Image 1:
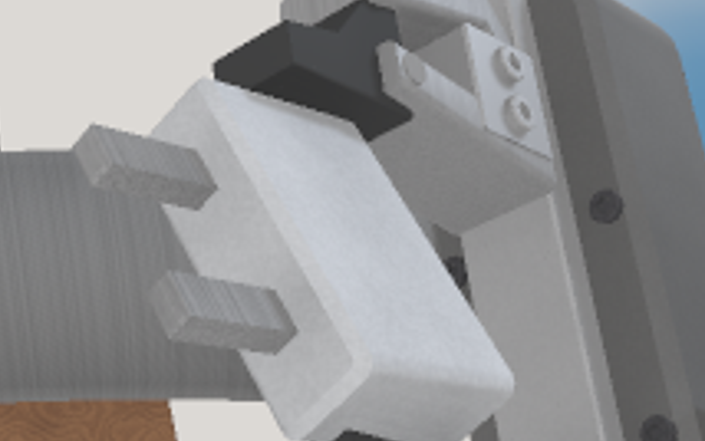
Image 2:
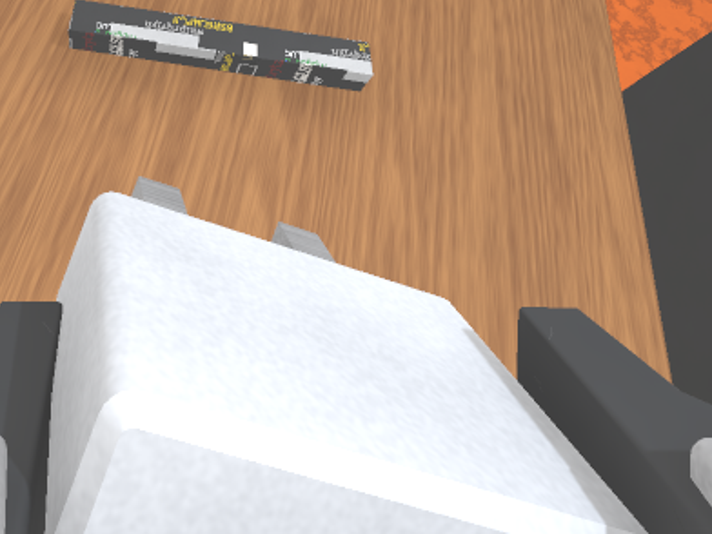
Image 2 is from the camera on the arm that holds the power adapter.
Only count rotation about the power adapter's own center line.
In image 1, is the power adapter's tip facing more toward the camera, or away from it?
toward
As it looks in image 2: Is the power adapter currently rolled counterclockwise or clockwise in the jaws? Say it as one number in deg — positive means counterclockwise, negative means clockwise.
-19
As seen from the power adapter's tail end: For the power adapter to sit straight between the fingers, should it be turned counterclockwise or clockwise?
counterclockwise
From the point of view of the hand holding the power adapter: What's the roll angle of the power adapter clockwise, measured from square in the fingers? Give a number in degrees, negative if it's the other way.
19
